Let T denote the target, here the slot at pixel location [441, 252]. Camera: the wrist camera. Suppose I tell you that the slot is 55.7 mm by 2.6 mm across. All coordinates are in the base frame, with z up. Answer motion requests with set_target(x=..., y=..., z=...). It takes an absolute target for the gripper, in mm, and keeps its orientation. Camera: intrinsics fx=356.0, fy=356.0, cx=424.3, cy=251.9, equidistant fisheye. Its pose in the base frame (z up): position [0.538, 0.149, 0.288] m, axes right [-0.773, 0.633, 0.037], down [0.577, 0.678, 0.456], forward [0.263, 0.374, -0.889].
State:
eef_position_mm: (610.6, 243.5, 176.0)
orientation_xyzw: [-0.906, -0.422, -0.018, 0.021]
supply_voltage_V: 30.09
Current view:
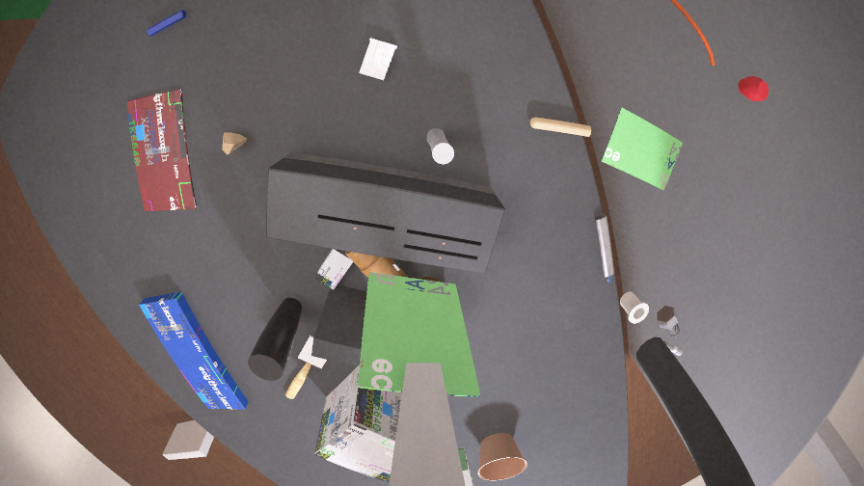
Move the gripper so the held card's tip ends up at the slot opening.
set_target(x=598.1, y=261.7, z=129.4)
